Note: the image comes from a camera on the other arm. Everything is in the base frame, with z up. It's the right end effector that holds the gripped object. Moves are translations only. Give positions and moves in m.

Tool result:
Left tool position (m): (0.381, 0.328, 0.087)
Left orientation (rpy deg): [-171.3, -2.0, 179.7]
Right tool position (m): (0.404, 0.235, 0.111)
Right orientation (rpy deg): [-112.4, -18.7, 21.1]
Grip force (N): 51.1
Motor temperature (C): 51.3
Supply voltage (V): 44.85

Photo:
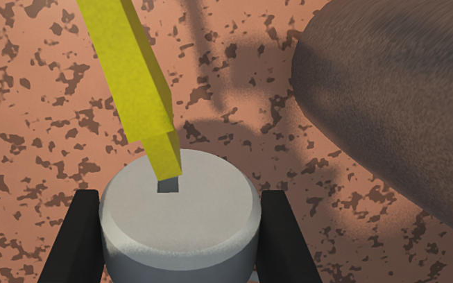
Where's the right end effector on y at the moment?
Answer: 0.235

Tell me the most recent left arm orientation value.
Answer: [-171.3, -2.0, 179.7]

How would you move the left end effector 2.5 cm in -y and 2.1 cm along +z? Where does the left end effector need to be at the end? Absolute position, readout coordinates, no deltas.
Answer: (0.381, 0.303, 0.108)
